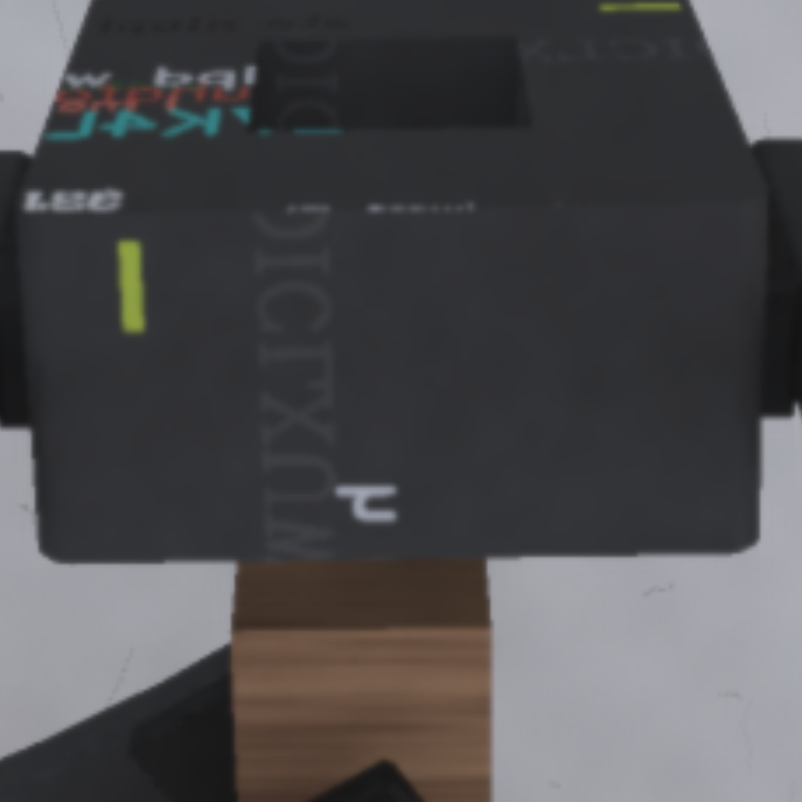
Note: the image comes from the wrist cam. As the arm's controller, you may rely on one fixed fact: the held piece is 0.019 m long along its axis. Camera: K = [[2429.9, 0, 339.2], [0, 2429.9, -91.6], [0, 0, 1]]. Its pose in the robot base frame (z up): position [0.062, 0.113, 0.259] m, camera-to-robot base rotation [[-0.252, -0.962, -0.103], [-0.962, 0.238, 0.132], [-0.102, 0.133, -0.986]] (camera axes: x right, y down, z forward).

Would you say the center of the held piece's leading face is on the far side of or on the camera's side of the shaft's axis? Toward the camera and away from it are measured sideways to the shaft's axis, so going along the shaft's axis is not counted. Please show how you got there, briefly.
Leading end at (395, 394), shaft at (361, 555)
Gap along the axis ≈ 9.7 mm
Pushed straight on, it lands at (397, 539)
Its miss has a component of 15.5 px away from the camera
Scale that way ≈ 9.56 px/mm
Offset = 15.5 / 9.56 = 1.6 mm
=> Far side

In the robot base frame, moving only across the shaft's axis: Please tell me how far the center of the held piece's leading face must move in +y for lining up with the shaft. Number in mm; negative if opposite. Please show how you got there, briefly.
Move right ≈ -2.2 mm, along [-0.23, -0.97, -0.09]
Move away from the camera ≈ -1.6 mm, along [0.21, 0.05, -0.98]
y: -2.2 × -0.97 + -1.6 × 0.05 = 2.1 mm
=> 2.1

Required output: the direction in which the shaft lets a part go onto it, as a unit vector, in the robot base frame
[-0.95, 0.25, -0.19]

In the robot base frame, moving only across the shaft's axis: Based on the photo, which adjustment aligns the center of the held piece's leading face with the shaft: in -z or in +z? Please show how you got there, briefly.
Move right ≈ -2.2 mm, along [-0.23, -0.97, -0.09]
Move away from the camera ≈ -1.6 mm, along [0.21, 0.05, -0.98]
z: -2.2 × -0.09 + -1.6 × -0.98 = 1.8 mm
=> +z

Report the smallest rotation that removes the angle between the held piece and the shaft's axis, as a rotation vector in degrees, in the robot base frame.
[-1, -3, 0]

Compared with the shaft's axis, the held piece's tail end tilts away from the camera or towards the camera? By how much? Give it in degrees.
Away, 3 deg

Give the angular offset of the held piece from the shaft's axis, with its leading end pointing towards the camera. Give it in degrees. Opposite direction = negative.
3

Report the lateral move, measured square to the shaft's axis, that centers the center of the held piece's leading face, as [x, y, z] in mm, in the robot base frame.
[0.2, 2.0, 1.8]

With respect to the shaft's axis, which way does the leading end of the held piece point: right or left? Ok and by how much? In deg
0 deg

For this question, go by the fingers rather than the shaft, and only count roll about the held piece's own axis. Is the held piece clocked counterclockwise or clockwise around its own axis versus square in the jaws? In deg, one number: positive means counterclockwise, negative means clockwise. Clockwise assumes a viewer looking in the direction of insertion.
0

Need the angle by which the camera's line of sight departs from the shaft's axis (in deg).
57 deg

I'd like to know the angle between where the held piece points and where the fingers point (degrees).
93 deg

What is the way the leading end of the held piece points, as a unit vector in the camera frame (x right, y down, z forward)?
[0.02, 0.96, 0.27]

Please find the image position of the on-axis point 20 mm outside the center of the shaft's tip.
(354, 248)
